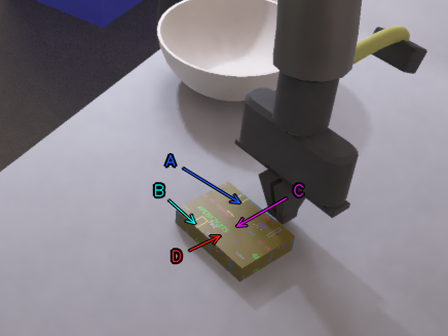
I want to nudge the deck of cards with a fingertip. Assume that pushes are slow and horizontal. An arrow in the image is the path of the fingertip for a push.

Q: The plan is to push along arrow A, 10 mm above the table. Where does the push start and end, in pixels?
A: From (183, 168) to (239, 202)

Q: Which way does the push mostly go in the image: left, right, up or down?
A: right

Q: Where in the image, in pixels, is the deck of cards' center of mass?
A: (233, 229)

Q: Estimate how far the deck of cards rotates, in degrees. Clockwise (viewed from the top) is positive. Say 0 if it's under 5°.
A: 17
